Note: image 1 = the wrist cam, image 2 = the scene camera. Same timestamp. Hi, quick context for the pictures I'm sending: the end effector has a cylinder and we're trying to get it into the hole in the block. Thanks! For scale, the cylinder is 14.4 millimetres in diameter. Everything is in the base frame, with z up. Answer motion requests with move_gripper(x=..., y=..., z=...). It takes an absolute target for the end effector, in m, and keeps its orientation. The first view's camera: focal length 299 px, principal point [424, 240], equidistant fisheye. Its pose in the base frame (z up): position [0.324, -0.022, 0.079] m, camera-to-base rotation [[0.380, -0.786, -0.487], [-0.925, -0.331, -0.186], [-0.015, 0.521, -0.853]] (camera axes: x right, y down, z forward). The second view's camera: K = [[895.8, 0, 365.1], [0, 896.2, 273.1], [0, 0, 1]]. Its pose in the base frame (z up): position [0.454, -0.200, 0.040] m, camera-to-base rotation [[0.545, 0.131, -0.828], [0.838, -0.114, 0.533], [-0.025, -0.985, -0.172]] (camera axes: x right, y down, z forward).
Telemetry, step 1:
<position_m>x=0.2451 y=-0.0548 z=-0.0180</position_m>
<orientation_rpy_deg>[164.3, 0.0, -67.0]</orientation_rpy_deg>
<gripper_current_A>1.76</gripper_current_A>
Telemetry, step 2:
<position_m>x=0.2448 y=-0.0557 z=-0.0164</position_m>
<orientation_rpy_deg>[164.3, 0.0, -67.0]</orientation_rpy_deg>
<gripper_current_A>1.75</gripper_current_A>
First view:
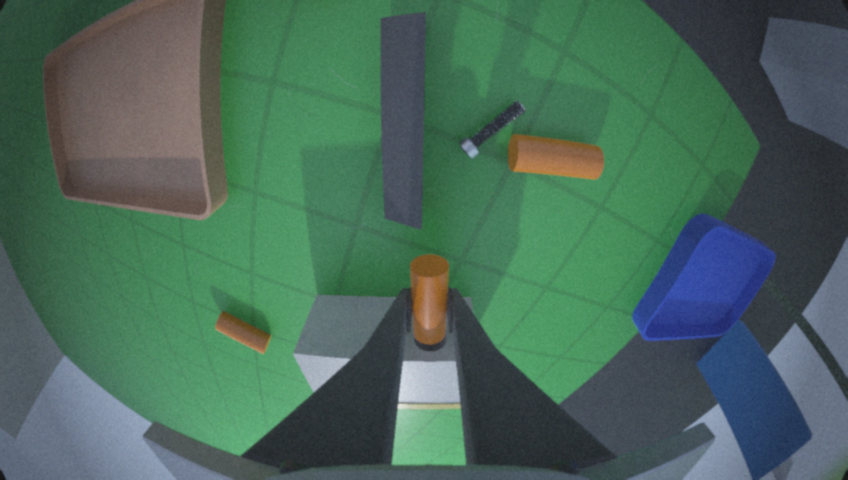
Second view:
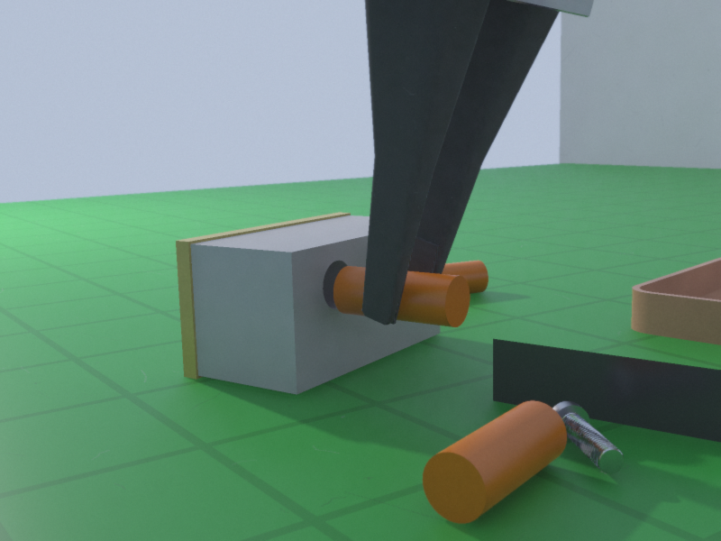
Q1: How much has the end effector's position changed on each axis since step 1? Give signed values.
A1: x=-0.0003 y=-0.0009 z=0.0016

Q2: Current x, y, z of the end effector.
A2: x=0.2448 y=-0.0557 z=-0.0164

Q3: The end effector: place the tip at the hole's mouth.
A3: move_gripper(x=0.2419, y=-0.0573, z=-0.0151)

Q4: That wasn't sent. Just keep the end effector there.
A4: move_gripper(x=0.2448, y=-0.0557, z=-0.0164)
